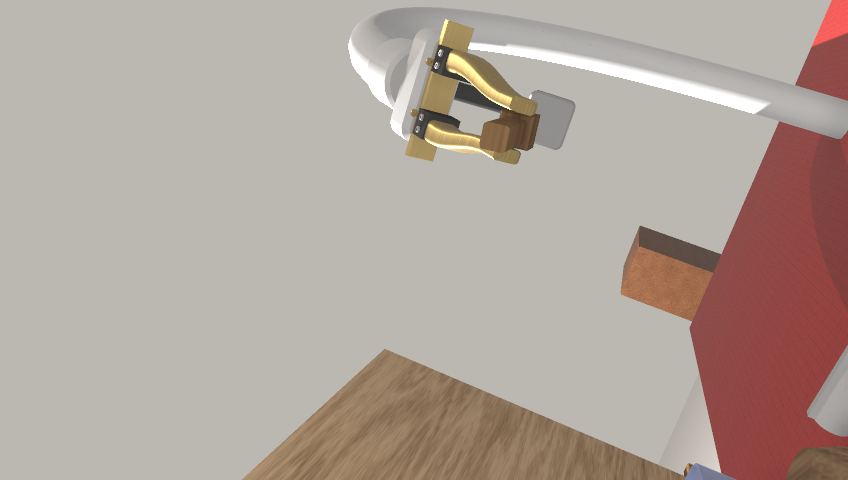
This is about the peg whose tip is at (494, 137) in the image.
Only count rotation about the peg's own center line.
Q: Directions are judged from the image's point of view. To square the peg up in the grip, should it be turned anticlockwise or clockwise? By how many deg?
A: 6 degrees clockwise
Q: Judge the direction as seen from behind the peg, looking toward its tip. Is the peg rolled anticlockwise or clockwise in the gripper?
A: Clockwise
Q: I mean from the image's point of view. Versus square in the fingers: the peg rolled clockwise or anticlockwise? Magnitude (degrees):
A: 6 degrees anticlockwise
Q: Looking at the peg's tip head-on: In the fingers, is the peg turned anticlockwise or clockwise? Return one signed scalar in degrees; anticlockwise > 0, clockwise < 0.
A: 6
